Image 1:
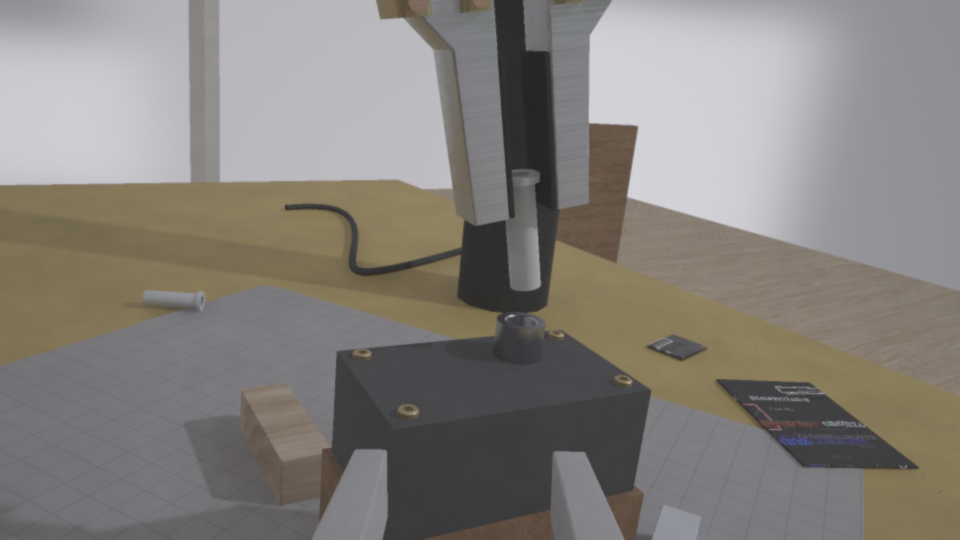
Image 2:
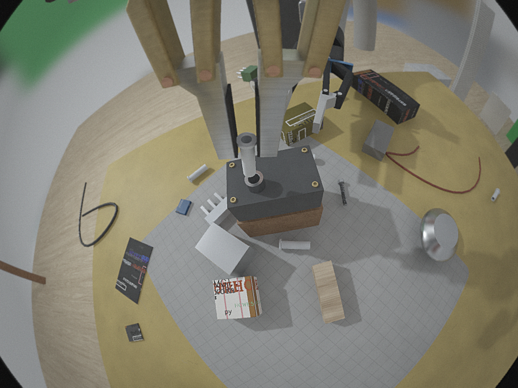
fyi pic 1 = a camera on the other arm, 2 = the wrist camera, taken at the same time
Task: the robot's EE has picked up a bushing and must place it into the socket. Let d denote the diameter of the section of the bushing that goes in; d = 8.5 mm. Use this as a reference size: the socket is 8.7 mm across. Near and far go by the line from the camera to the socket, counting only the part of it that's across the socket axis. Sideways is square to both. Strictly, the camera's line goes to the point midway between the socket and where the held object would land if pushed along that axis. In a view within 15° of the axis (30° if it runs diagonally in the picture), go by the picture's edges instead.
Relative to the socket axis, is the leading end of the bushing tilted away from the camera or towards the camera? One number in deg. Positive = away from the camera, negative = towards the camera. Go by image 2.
4.2
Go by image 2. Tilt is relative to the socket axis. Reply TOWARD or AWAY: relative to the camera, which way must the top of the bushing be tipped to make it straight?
AWAY
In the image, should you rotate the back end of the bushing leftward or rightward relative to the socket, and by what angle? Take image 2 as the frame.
Leftward, 10.2°
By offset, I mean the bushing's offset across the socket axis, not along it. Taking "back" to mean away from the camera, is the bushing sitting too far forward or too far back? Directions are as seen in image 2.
too far forward
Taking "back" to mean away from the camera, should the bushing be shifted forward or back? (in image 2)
back
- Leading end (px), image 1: (525, 285)
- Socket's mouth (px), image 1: (521, 320)
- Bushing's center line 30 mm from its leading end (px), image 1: (518, 181)
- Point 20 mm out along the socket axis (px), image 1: (529, 252)
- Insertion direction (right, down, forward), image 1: [-0.10, 0.95, 0.28]
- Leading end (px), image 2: (249, 172)
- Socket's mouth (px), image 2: (253, 178)
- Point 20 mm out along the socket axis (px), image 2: (246, 161)
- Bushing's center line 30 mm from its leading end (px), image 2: (246, 141)
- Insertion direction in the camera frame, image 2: [0.20, 0.46, 0.87]
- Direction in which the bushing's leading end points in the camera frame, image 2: [0.01, 0.46, 0.89]
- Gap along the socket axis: 10.1 mm
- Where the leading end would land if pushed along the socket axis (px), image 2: (253, 179)
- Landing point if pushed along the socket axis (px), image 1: (521, 319)
